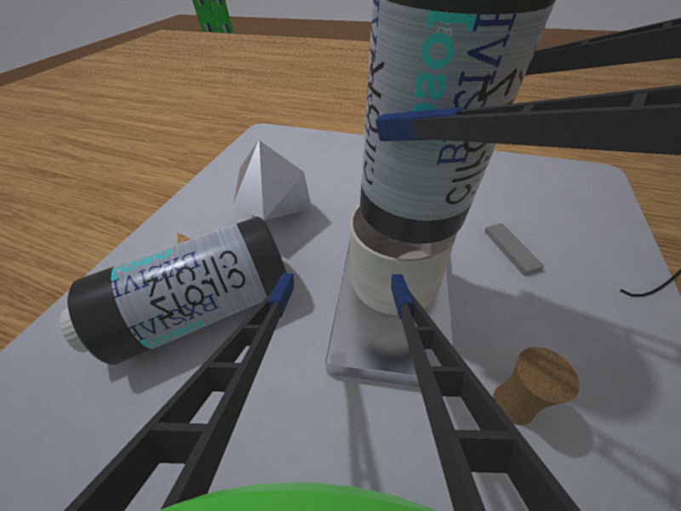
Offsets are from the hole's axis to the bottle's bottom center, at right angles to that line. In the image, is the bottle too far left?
No
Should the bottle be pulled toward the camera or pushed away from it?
pushed
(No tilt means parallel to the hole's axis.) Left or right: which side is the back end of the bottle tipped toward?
Right
